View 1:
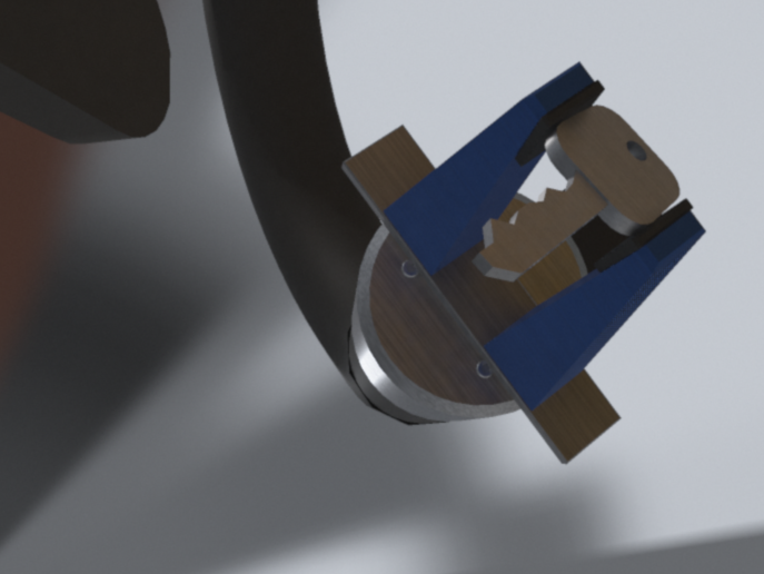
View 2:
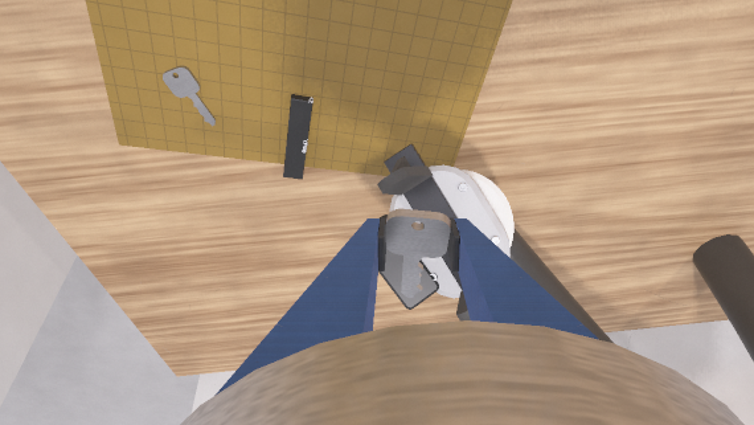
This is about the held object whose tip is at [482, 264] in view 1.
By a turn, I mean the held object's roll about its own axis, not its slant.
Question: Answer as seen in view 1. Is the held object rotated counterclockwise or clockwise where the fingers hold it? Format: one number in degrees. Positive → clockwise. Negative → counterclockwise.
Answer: -5
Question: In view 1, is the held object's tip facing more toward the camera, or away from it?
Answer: toward
